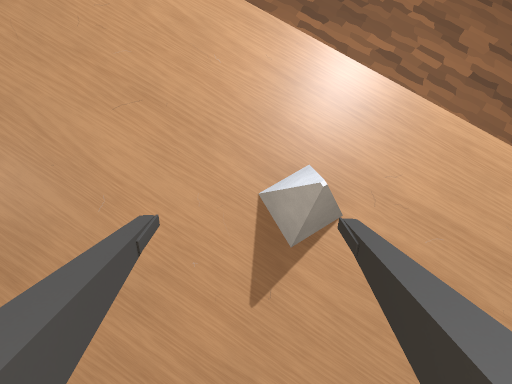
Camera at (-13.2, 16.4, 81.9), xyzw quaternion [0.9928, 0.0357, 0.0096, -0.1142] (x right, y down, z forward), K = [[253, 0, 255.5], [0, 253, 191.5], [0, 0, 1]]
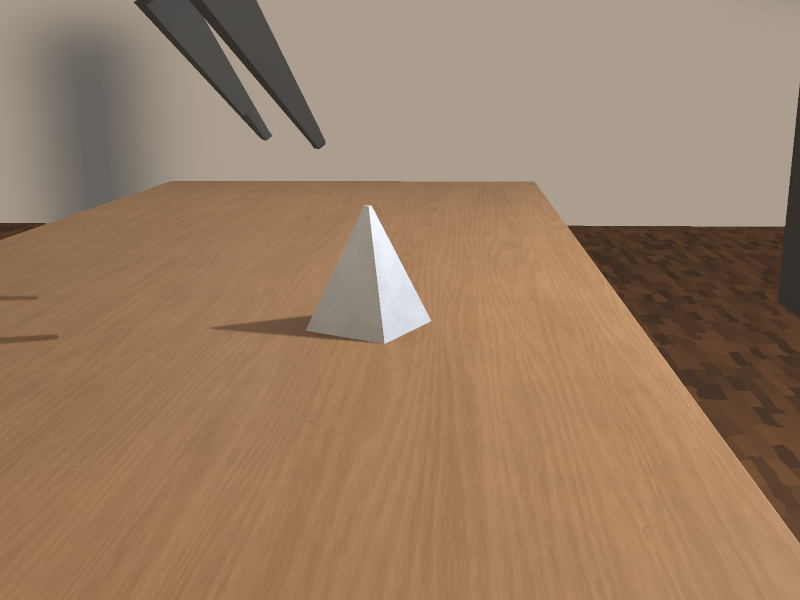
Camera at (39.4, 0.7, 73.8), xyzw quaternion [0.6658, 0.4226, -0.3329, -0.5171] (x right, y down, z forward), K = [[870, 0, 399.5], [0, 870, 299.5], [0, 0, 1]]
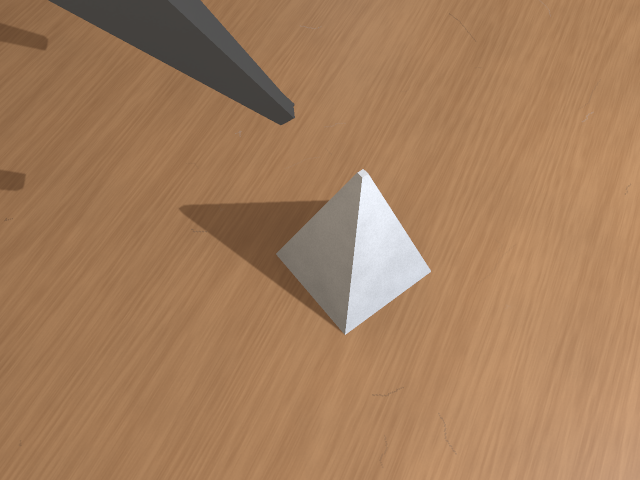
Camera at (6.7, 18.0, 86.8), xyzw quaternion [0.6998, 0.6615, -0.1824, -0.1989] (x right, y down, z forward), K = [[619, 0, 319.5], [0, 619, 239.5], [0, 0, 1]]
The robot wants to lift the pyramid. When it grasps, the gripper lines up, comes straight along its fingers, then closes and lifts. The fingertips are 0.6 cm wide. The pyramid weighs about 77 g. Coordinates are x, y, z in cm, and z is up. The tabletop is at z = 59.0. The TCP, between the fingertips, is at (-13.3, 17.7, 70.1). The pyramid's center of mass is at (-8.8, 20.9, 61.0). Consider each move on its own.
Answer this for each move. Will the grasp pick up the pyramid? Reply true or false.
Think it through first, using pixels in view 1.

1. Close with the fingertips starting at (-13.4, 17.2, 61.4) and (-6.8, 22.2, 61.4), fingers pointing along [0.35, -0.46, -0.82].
Open fingertips: (247, 240) and (329, 184)
Their height above the table: 2.4 cm
Way in: clear.
The fingers overlap it by 2.6 cm from their tips.
Width at the pads: 4.0 cm
Once gripped, the pads press on it about 20° from head-on.
Weight: about 77 g
Center of mass: (305, 200)
The pads can hold that.
Answer: true

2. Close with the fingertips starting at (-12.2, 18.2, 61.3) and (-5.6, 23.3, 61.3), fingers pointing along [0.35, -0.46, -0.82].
Open fingertips: (262, 228) and (343, 174)
Their height above the table: 2.3 cm
Way in: clear.
The fingers overlap it by 2.6 cm from their tips.
Width at the pads: 4.1 cm
Once gripped, the pads press on it about 20° from head-on.
Weight: about 77 g
Center of mass: (305, 200)
The pads can hold that.
Answer: true
